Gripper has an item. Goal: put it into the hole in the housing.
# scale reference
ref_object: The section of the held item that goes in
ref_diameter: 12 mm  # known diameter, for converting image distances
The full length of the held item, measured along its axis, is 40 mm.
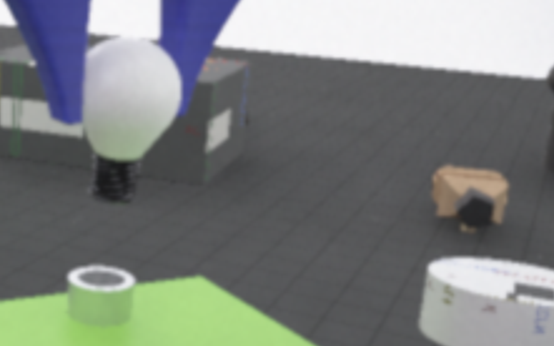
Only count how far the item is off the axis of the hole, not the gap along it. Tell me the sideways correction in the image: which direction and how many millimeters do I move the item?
Left, 1 mm

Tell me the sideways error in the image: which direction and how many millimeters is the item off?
Right, 1 mm

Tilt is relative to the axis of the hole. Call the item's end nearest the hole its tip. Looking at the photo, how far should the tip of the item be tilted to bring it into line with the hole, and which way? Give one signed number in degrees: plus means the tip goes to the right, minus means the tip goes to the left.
4°

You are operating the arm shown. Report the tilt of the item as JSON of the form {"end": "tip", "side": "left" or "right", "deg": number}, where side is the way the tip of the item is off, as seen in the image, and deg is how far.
{"end": "tip", "side": "left", "deg": 4}

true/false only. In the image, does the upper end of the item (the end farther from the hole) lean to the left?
false

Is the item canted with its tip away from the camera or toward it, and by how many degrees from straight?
Tip away from the camera, 5°

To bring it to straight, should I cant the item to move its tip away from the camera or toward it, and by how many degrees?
Tip toward the camera, 5°
